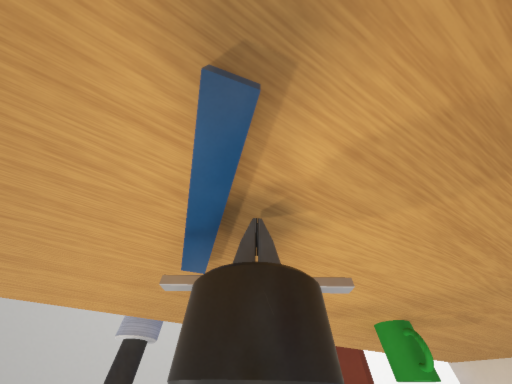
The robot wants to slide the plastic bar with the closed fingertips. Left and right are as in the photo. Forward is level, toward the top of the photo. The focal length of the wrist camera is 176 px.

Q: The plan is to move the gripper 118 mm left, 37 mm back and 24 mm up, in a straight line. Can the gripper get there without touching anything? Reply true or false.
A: false

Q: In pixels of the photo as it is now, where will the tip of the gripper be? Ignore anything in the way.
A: (119, 269)

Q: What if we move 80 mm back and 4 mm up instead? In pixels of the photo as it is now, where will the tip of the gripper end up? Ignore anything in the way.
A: (256, 270)

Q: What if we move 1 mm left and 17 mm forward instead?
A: (256, 206)

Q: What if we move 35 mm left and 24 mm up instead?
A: (208, 246)
